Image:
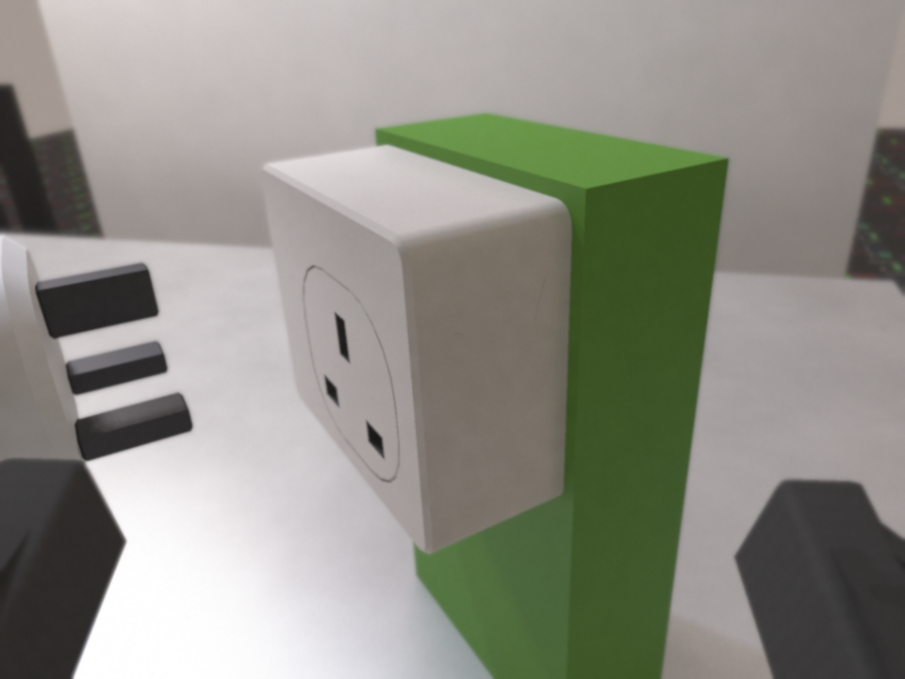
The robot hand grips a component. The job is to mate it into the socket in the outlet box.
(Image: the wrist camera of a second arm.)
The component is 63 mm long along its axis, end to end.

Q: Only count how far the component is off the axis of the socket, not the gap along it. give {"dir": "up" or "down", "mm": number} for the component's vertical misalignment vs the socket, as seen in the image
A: {"dir": "up", "mm": 16}
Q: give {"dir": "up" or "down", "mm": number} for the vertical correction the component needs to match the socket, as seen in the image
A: {"dir": "down", "mm": 16}
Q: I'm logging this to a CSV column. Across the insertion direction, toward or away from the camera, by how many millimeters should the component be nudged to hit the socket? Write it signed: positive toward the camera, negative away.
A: -8
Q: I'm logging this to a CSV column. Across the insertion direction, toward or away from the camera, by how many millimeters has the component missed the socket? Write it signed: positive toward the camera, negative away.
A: 8
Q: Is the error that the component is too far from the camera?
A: No
